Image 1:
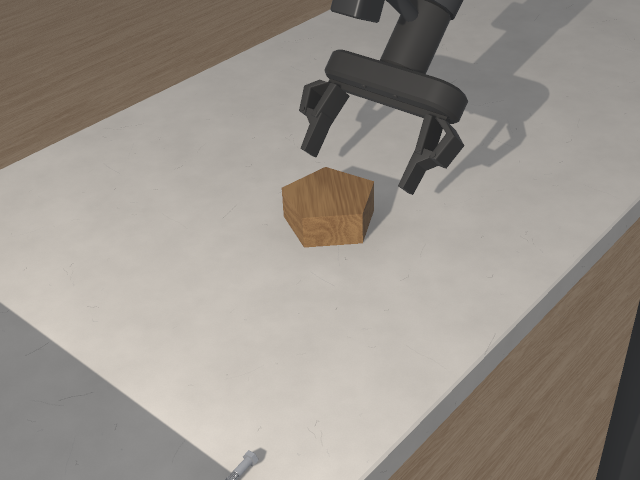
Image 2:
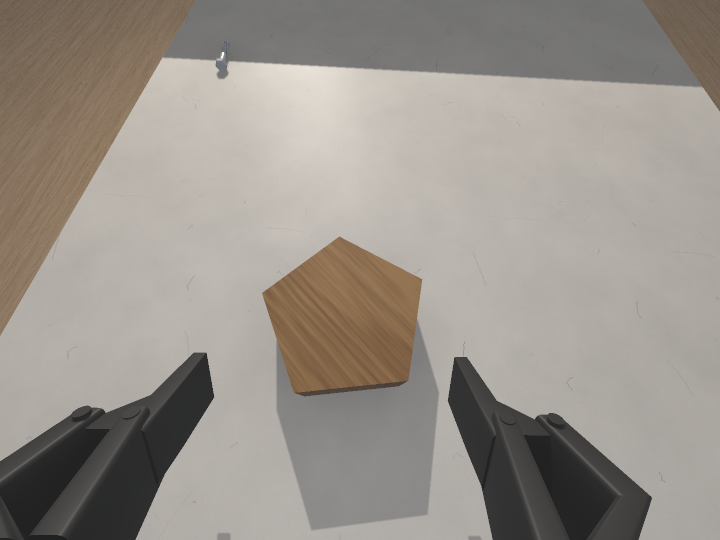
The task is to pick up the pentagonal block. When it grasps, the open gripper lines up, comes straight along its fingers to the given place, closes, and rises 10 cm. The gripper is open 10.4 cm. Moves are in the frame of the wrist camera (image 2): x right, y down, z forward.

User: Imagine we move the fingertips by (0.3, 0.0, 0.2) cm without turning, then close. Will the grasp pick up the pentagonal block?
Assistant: No
